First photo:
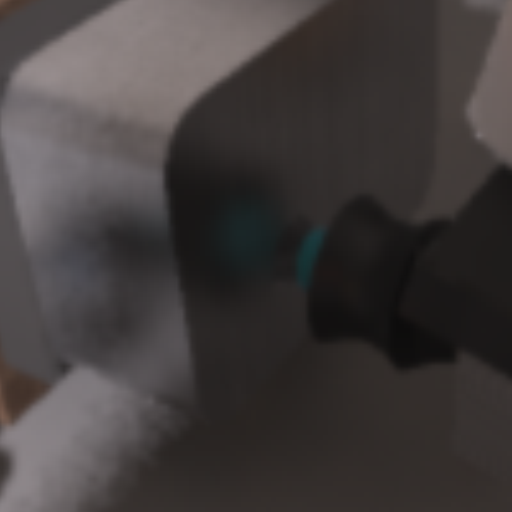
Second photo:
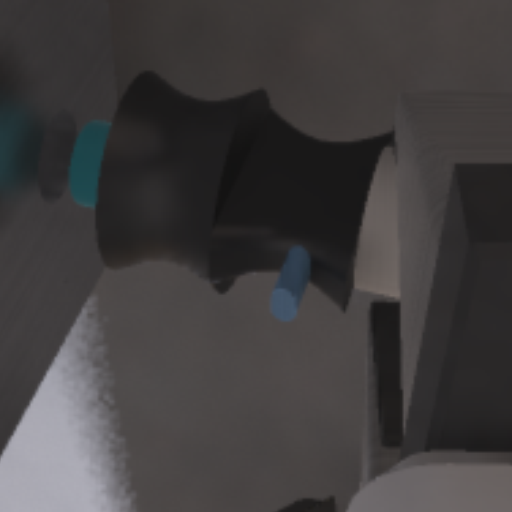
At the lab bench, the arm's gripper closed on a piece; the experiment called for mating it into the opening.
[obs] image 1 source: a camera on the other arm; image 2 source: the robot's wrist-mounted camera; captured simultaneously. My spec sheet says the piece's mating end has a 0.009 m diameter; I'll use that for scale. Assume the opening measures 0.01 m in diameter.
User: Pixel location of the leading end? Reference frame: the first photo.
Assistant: (312, 258)
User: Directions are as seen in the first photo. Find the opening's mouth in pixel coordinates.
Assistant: (292, 252)
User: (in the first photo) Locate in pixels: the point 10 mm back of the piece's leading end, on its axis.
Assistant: (377, 279)
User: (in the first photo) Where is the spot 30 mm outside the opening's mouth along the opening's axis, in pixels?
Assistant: (495, 317)
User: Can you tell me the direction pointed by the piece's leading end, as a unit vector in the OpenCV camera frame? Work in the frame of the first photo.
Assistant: [-0.89, -0.29, 0.36]
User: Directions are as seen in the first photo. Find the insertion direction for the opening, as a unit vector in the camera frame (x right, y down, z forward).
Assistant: [-0.89, -0.29, 0.36]
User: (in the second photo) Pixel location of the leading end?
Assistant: (85, 162)
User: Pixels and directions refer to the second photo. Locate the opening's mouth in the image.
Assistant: (58, 157)
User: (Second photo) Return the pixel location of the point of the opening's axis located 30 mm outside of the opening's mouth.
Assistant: (338, 211)
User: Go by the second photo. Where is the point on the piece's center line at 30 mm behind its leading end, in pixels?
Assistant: (370, 217)
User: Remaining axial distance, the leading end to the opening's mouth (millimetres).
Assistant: 3 mm
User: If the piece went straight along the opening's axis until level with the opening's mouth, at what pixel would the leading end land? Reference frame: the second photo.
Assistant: (58, 157)
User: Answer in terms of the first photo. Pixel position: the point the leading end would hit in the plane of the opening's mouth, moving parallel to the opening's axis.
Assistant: (292, 252)
